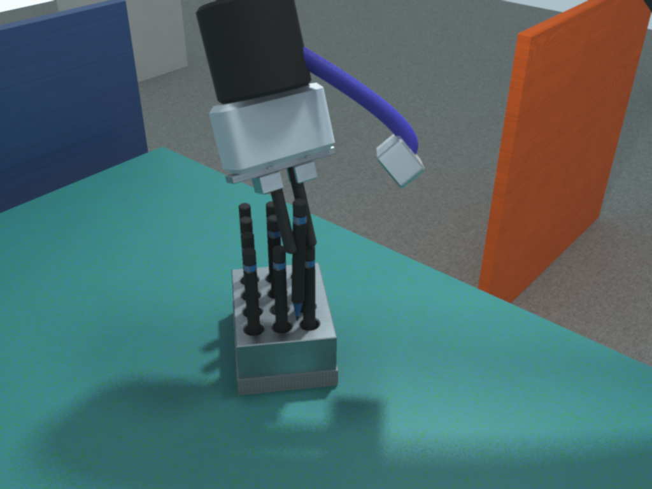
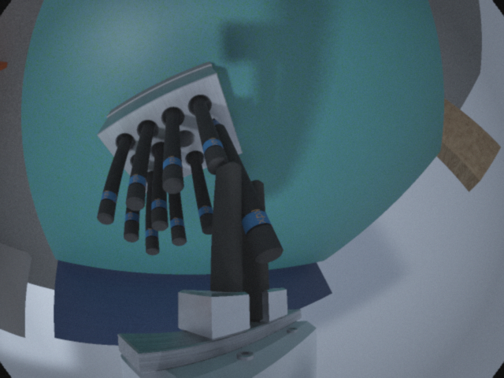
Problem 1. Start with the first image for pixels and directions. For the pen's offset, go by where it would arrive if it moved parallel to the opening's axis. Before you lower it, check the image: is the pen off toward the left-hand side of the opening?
No
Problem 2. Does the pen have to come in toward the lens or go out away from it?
out
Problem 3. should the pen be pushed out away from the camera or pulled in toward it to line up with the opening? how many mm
pushed out away from the camera, 30.2 mm
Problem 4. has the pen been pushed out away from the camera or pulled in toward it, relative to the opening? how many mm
pulled in toward the camera, 30.2 mm
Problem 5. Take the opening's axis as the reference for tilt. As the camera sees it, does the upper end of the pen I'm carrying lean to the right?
Yes
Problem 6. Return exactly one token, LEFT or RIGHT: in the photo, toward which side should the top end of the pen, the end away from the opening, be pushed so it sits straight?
LEFT
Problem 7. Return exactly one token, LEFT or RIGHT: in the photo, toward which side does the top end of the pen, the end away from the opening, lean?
RIGHT
